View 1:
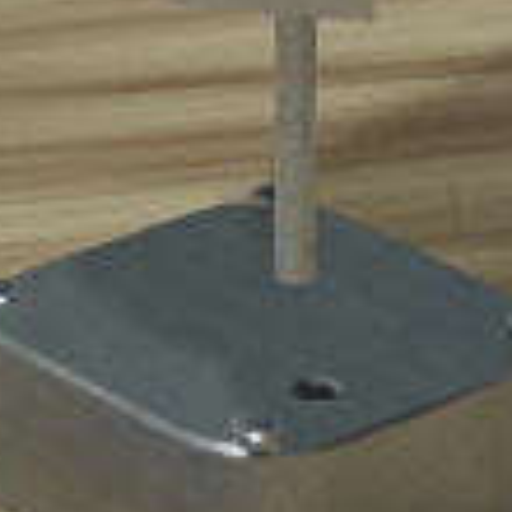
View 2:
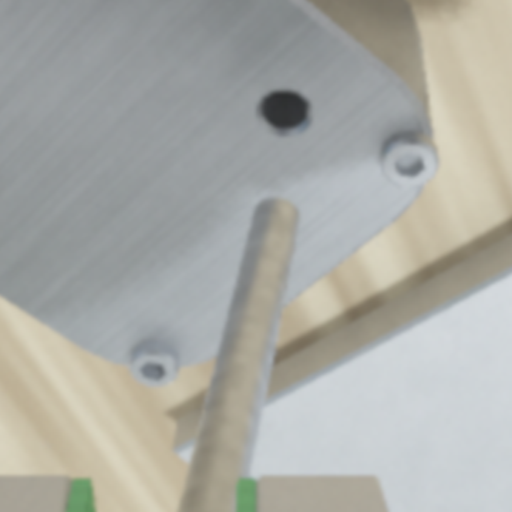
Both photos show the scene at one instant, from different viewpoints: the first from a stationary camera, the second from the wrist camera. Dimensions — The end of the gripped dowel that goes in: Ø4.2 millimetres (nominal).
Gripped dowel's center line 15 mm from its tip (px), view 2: (246, 349)

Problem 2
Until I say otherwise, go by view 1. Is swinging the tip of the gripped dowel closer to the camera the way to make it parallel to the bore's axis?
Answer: No

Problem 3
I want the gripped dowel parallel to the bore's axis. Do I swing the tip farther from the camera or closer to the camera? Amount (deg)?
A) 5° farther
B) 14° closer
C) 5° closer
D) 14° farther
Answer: A
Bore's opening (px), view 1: (314, 388)
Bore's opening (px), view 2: (284, 113)
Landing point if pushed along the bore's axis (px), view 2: (284, 132)
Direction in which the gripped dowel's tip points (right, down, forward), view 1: [-0.03, 0.89, 0.46]
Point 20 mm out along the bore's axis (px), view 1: (319, 210)
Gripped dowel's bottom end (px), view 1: (295, 276)
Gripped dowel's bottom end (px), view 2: (277, 215)

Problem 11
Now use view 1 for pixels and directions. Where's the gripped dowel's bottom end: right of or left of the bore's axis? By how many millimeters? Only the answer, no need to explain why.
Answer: 2 mm left

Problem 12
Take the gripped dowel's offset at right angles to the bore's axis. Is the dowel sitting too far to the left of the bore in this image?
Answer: Yes
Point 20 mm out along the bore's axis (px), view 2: (271, 254)
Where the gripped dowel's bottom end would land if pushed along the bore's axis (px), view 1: (292, 387)
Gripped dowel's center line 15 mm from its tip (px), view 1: (296, 134)

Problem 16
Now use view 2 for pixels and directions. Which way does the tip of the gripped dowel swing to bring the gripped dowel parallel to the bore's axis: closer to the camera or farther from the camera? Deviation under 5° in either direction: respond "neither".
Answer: neither

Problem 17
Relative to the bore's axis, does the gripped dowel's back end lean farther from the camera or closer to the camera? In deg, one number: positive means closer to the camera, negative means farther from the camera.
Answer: -2
